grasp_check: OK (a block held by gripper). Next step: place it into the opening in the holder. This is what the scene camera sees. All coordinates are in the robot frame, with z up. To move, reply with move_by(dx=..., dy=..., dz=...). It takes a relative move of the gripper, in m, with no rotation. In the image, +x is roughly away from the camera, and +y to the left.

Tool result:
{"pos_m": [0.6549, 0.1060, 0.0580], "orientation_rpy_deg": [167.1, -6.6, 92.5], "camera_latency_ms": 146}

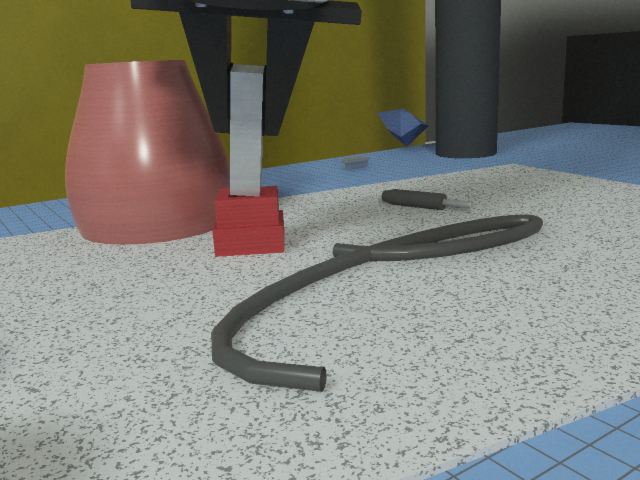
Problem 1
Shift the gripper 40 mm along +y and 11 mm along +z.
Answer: move_by(dx=0.0000, dy=0.0400, dz=0.0110)
